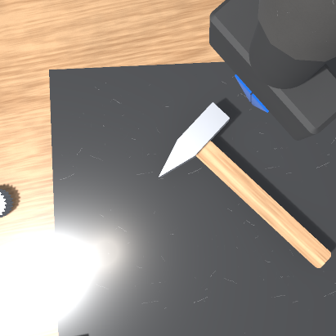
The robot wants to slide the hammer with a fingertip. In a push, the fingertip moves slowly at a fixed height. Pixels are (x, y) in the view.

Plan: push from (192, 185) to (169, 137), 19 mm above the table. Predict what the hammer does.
It slides, and turns clockwise by about 35° (seen from above).
